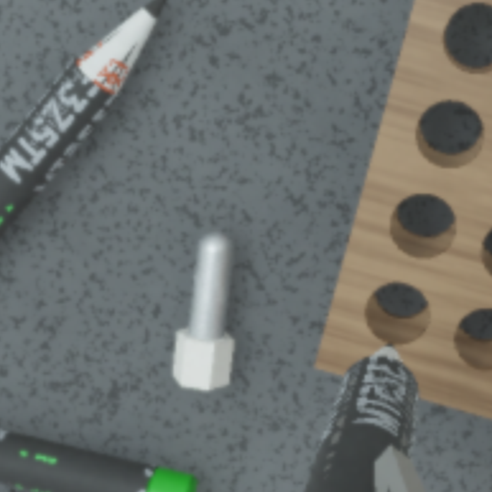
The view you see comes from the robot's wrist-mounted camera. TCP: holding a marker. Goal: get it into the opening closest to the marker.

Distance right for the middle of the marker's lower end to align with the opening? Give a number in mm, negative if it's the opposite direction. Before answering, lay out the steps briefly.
Leading end at (390,346), opening at (397,313)
Gap along the axis ≈ 27.6 mm
Pushed straight in, it lands at (397,313)
Its miss has a component of 0.1 px right
Scale that way ≈ 3.95 px/mm
Offset = 0.1 / 3.95 = 0.0 mm
Answer: 0.0
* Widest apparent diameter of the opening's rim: 66 px
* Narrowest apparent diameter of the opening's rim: 63 px
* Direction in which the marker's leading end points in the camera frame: [0.10, -0.24, 0.96]
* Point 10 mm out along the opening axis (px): (394,324)
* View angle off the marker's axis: 18°
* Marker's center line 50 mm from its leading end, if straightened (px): (371,427)
